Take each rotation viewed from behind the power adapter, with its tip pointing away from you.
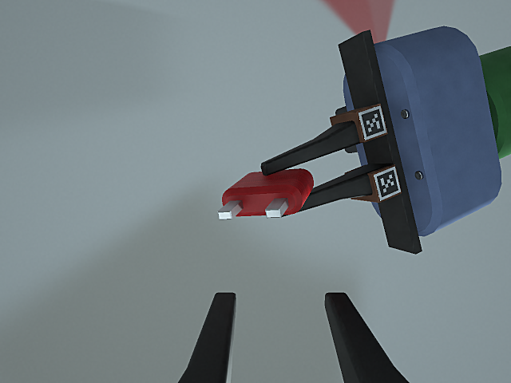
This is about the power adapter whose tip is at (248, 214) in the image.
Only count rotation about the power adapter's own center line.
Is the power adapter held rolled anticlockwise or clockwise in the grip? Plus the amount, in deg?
anticlockwise, 9 deg
